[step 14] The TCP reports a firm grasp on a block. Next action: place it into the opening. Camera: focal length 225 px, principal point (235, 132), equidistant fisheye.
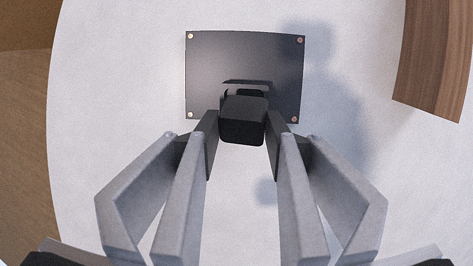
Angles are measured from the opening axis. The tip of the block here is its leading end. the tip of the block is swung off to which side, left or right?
right
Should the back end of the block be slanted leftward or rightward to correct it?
It should be slanted rightward.
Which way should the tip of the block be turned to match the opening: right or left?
Left
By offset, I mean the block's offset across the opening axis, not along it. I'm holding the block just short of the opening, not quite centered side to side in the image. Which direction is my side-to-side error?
Rightward.
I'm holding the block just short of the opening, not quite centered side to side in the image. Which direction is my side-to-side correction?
Leftward.
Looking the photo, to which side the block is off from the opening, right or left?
Right
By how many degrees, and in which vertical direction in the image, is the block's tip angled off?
29° up
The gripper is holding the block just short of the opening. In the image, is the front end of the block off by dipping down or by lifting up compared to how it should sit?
up
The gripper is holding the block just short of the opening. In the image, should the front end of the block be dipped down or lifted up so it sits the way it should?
down
